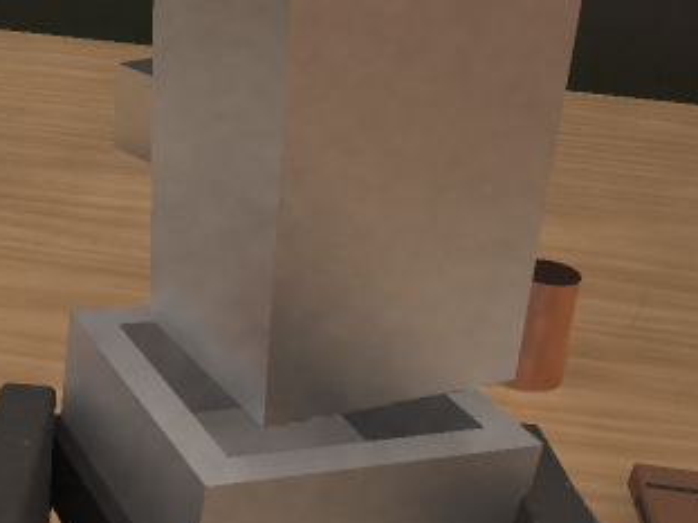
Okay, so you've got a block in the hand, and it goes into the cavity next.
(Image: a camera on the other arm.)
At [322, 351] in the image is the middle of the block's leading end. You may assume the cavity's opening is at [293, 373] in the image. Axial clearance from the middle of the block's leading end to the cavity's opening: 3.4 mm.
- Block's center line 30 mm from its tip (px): [350, 35]
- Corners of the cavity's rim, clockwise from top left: [117, 324], [344, 307], [485, 427], [228, 457]
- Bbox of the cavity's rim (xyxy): [117, 307, 485, 457]
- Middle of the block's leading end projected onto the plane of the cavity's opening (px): [315, 381]
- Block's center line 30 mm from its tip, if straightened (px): [387, 39]
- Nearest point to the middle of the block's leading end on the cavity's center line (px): [299, 343]

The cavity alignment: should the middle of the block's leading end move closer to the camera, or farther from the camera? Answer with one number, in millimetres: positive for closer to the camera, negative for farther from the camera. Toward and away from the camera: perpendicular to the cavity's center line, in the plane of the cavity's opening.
-1

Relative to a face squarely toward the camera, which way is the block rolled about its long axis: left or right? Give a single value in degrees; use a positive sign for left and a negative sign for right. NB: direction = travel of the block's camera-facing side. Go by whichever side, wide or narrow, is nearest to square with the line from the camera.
-31

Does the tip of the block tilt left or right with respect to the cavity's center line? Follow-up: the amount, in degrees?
Right, 6°

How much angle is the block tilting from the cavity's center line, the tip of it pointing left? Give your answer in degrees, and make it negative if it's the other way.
-6

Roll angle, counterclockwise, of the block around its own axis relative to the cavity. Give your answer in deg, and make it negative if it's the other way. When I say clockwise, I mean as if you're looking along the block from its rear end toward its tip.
0
